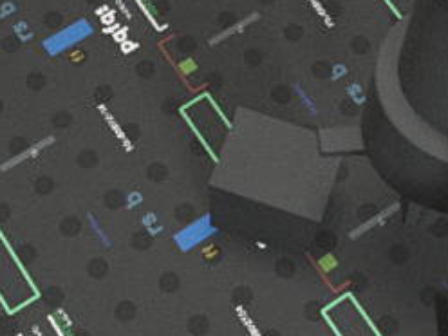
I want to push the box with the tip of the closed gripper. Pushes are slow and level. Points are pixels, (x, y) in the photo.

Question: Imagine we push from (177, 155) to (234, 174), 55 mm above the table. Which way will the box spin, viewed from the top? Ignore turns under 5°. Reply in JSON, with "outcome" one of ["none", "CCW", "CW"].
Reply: {"outcome": "none"}
